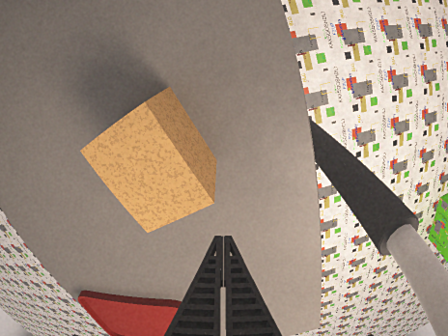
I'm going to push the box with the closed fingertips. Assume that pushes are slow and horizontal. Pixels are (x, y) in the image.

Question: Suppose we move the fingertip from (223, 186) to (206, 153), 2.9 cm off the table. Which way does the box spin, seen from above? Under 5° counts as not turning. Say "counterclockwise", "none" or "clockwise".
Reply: counterclockwise
